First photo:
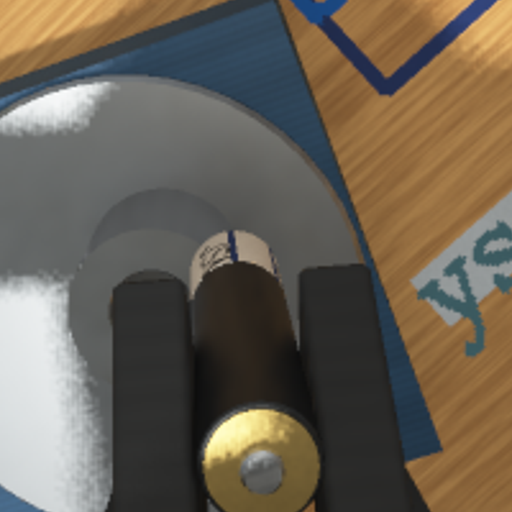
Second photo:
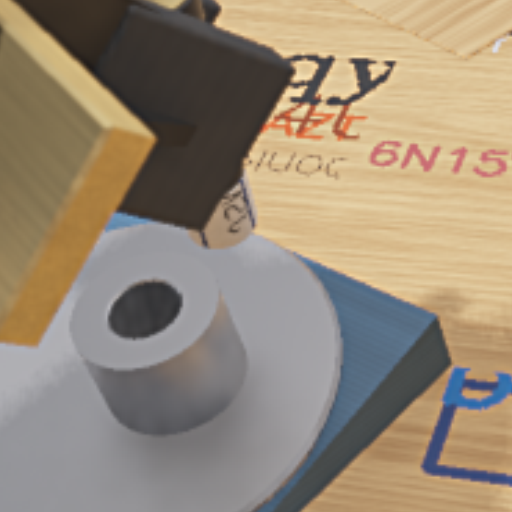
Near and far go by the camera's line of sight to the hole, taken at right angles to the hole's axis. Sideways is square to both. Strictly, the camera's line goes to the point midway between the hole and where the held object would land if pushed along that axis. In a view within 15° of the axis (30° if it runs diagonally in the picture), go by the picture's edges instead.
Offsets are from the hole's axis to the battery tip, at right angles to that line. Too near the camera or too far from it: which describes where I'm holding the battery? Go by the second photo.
Too near the camera.

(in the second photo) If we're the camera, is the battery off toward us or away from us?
toward us

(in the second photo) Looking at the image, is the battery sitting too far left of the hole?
No
